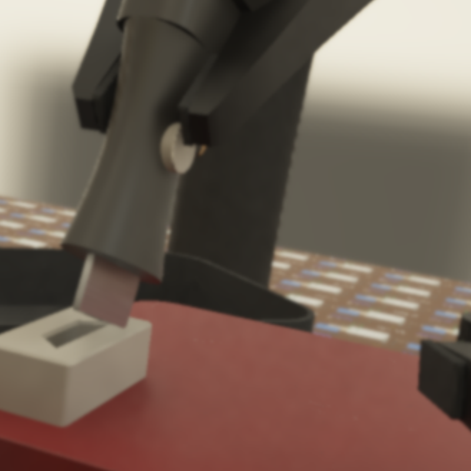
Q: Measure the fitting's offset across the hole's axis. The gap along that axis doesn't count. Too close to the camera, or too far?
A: Too close.

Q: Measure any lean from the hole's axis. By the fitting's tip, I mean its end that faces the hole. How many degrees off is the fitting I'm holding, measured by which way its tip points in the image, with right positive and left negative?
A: -10°

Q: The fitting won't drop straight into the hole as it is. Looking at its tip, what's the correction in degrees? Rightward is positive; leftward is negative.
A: +10°

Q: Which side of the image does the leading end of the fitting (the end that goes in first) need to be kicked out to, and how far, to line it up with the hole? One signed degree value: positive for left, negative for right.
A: -10°

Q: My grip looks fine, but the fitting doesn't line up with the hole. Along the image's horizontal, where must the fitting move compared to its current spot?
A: To the left of it.

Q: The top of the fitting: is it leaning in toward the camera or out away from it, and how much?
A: Out away from the camera, 18 degrees

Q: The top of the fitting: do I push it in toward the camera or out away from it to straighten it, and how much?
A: In toward the camera, 18 degrees

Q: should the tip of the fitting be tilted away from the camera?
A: yes
